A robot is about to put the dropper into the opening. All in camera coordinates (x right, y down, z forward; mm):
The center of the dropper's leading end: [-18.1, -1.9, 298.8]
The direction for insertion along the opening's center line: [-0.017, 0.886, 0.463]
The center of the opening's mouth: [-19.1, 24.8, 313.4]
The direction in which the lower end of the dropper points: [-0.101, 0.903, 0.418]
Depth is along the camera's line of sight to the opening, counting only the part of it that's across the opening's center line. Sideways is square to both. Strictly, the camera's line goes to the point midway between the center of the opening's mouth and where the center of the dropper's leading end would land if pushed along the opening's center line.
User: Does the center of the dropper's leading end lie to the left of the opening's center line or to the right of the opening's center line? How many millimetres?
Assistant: 0 mm
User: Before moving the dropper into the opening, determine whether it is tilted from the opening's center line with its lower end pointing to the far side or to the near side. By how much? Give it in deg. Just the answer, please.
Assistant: near side, 2 degrees
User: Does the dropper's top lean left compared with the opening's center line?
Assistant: no
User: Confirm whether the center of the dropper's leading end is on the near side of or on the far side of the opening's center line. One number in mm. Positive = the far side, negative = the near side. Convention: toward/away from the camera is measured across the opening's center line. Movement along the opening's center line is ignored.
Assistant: -1
